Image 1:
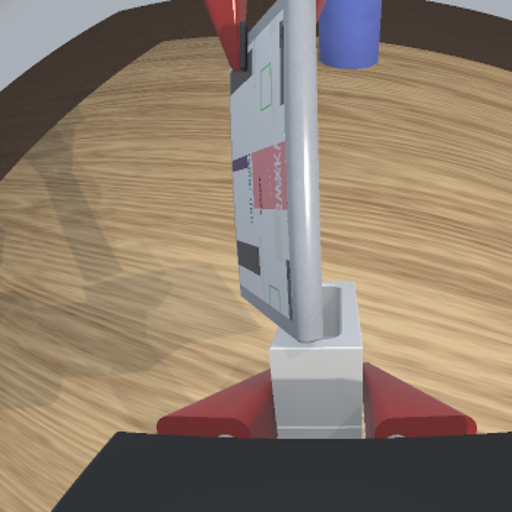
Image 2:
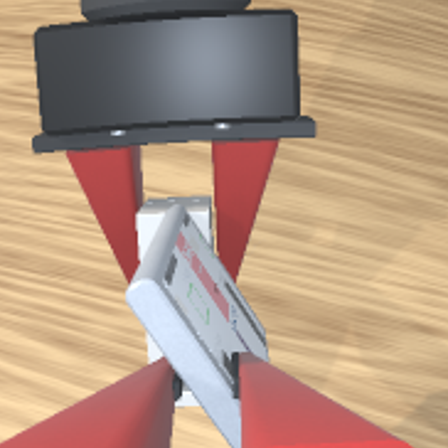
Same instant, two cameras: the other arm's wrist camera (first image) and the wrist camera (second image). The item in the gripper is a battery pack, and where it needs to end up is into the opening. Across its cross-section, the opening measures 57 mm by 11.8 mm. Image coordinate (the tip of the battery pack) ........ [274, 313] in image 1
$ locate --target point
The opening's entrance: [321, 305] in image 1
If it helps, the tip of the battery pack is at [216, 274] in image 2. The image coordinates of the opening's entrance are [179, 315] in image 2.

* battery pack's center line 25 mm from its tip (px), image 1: [269, 228]
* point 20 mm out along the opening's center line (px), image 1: [320, 244]
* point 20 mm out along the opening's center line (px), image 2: [174, 336]
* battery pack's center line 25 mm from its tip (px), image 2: [214, 298]
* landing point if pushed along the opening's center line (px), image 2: [216, 272]
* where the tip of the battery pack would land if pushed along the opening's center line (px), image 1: [275, 320]
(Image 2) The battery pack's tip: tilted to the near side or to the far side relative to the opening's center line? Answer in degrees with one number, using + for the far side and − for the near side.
0
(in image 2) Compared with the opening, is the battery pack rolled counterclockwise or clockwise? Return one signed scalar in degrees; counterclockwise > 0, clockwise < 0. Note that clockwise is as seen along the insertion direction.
30
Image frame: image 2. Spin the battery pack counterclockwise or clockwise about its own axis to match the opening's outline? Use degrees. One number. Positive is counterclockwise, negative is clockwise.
-30
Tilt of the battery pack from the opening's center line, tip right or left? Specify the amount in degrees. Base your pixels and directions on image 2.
0 degrees
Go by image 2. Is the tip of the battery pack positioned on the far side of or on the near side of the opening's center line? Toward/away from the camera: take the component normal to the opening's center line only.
near side
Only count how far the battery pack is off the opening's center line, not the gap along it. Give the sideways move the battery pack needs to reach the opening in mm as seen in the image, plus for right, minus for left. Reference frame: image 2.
-10 mm
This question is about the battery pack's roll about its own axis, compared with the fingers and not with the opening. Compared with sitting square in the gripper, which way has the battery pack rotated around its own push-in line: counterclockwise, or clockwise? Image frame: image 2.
It has rotated counterclockwise, by 30 degrees.
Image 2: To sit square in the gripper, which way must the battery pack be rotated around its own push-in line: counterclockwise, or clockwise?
It must be rotated clockwise, by 30 degrees.
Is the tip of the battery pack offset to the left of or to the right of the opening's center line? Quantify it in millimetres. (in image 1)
15 mm left
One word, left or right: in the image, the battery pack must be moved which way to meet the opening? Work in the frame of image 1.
right
